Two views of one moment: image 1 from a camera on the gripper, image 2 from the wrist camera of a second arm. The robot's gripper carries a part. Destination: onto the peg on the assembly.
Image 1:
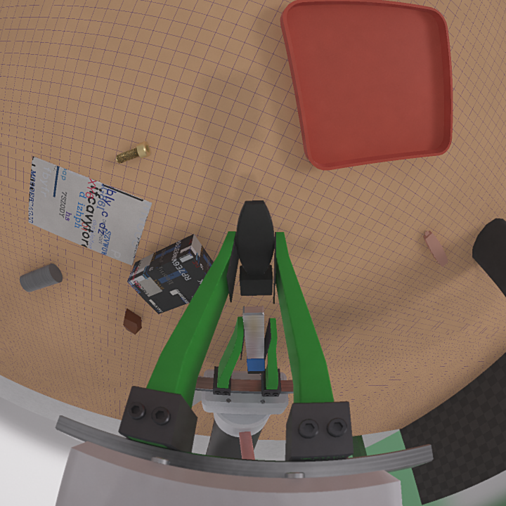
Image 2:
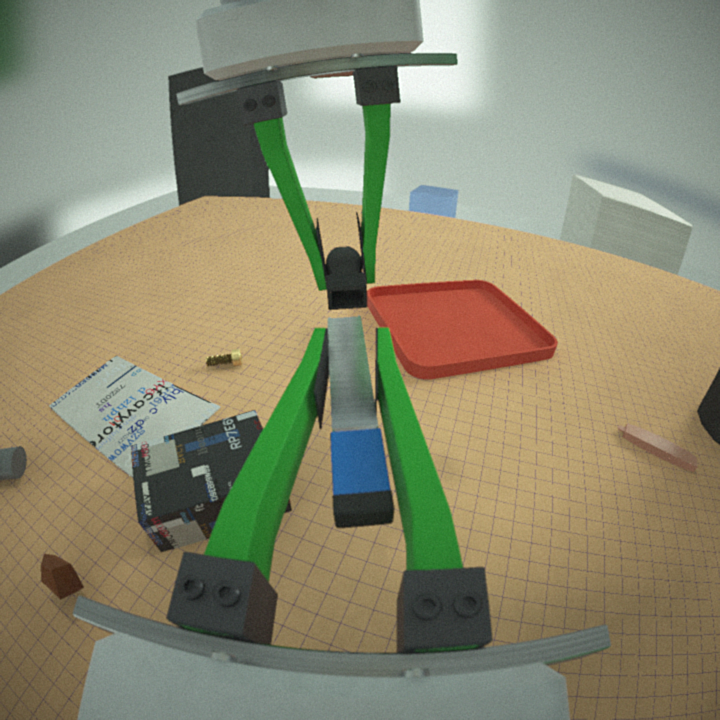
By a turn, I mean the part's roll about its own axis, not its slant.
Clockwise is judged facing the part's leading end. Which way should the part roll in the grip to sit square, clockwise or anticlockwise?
anticlockwise
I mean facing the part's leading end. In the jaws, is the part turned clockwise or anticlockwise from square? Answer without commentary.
clockwise
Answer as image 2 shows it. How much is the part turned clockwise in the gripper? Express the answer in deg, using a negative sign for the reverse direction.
5
